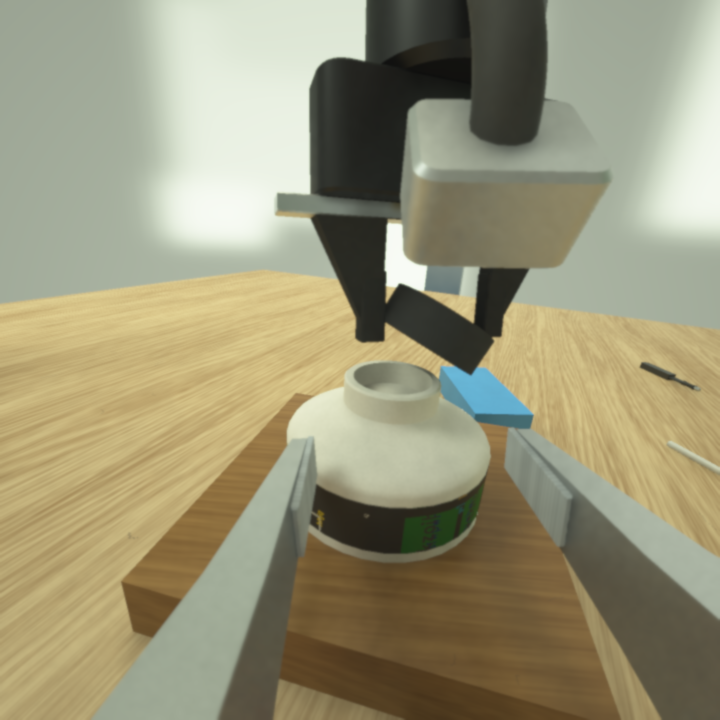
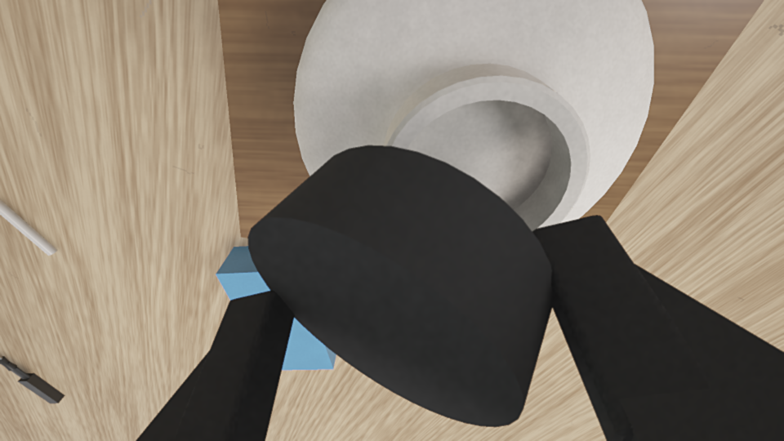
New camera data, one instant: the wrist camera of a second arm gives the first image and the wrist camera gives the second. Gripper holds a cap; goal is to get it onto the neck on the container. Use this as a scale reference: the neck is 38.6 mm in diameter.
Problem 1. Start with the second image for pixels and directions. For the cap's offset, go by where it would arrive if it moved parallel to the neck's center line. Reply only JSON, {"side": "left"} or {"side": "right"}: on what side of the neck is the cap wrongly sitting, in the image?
{"side": "left"}

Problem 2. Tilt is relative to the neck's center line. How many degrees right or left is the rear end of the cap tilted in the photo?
30° left.

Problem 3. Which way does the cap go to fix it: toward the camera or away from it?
Toward the camera, 5.0 mm.

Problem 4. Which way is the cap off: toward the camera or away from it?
Away from the camera, 5.0 mm.

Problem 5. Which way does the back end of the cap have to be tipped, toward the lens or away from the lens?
Toward the lens

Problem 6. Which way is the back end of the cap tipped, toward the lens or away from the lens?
Away from the lens
